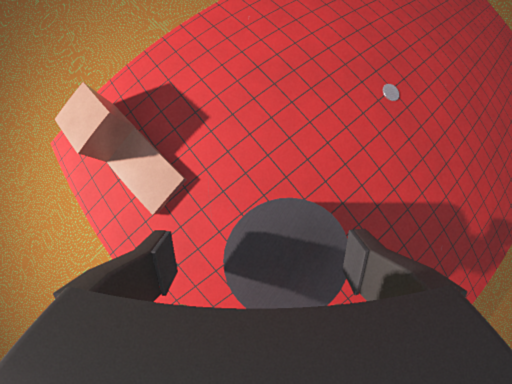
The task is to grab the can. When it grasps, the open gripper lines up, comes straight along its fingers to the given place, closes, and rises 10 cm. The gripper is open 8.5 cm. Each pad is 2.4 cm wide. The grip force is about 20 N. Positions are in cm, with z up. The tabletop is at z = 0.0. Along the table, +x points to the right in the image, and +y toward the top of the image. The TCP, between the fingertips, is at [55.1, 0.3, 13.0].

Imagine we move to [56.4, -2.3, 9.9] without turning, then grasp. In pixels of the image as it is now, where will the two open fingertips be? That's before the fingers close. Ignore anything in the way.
[212, 285] and [346, 282]

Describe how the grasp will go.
It's held firmly, and lifts cleanly.
